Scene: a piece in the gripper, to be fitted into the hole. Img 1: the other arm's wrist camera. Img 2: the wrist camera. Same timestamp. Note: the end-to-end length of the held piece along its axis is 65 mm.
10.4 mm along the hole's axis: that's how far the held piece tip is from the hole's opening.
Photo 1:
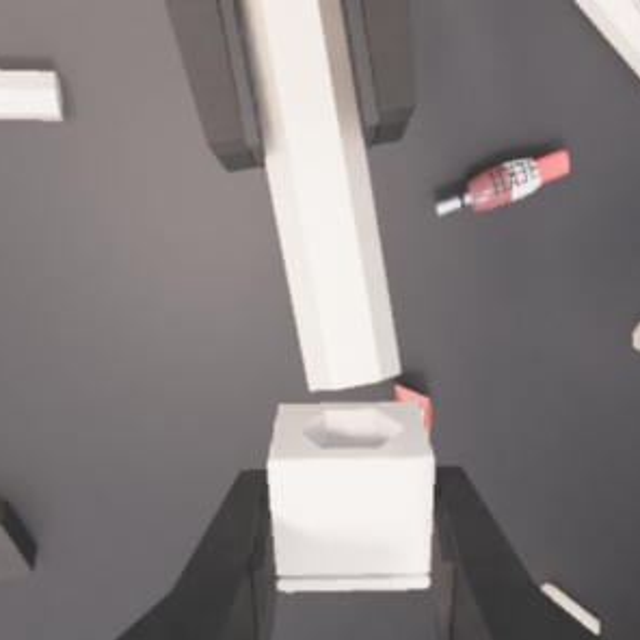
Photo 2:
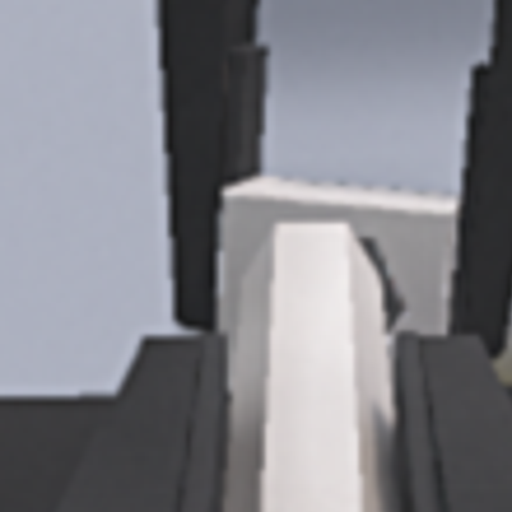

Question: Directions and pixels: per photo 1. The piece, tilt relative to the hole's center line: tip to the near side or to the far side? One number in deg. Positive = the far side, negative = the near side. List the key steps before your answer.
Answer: If it were straight, the piece would be seen about 70° from end-on
It's seen about 85° from end-on
Its tail end leans 85 - 70 = 15° to the far side, so its tip points to the near side
Answer: -15

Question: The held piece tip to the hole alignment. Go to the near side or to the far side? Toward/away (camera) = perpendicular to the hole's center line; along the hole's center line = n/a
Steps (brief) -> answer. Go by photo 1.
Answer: Tip at [355, 381], hole at [350, 428]
Gap along the axis ≈ 10.4 mm
Pushed straight in, it lands at [356, 438]
Its miss has a component of 10.4 px to the near side
Scale that way ≈ 2.36 px/mm
Offset = 10.4 / 2.36 = 4.4 mm
Answer: far side

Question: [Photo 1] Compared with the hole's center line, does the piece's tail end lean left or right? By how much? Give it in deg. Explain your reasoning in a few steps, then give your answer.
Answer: Tip at [355, 381]
50 mm back along its center line: [295, 44]
If it were straight, that would be at [350, 19]
The difference has a component of 57.6 px left
At about 7.15 px/mm, that's 57.6 / 7.15 = 8.1 mm
Its tail end leans asin(8.1 / 50) = 9° that way, so its tip points right
Answer: left, 9°

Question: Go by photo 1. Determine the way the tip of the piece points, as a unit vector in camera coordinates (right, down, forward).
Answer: [0.18, 0.95, 0.26]

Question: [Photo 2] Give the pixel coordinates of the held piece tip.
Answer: [311, 278]

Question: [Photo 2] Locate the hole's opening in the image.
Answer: [329, 305]

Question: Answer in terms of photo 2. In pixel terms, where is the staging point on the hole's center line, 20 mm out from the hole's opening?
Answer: [304, 331]

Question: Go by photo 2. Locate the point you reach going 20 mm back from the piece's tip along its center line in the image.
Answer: [311, 357]

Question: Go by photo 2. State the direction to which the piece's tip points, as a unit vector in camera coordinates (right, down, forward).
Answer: [-0.02, -0.47, 0.88]

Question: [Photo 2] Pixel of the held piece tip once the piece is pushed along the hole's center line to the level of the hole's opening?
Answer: [324, 267]
